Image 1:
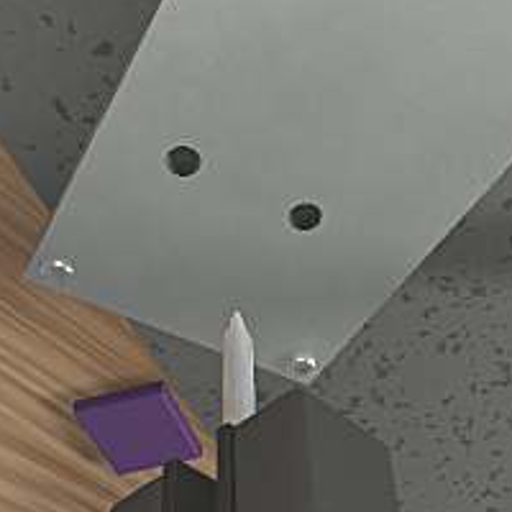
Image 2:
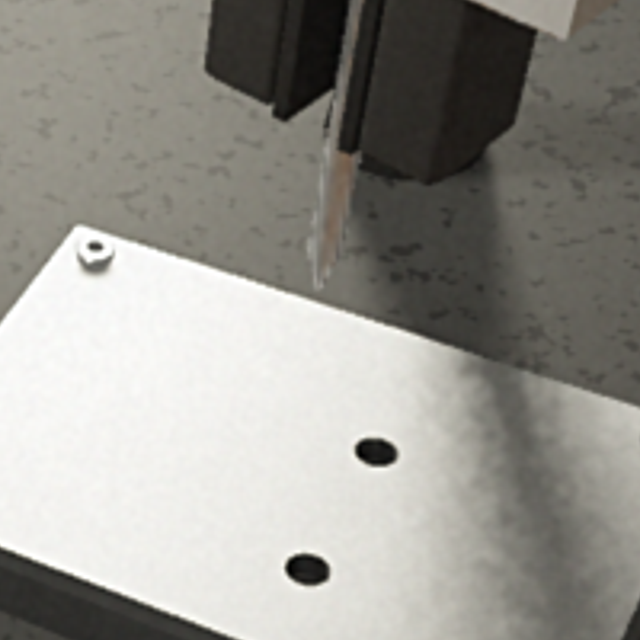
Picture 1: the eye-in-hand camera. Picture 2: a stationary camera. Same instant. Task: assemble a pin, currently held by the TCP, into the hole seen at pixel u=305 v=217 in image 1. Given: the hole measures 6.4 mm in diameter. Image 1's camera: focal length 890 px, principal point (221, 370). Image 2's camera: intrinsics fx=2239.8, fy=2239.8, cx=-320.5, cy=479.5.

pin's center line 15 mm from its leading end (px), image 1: (238, 390)
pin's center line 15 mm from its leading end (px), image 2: (335, 195)
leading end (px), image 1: (236, 312)
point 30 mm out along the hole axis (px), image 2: (410, 294)
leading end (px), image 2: (318, 288)
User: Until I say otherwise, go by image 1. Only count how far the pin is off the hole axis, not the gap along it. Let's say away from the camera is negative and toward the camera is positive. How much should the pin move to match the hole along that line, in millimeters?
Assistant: -17.1 mm
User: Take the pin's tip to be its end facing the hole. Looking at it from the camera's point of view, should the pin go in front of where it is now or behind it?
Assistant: behind
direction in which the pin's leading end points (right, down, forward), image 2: [0.07, 0.70, 0.71]
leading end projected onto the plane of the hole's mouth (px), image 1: (231, 146)
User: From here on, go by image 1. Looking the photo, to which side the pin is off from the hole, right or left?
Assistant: Left
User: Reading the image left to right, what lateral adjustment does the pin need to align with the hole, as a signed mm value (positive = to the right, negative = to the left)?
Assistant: +12.4 mm
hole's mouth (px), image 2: (376, 452)
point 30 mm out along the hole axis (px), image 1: (318, 326)
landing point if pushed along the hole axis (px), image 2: (276, 523)
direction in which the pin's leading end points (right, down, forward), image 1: [0.00, -0.73, 0.68]
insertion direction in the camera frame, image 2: [0.07, 0.70, 0.71]
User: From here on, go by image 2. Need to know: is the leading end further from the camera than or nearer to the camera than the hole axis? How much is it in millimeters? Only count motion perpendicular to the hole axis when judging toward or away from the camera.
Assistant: nearer, 17.8 mm
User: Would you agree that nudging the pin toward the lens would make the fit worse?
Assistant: Yes
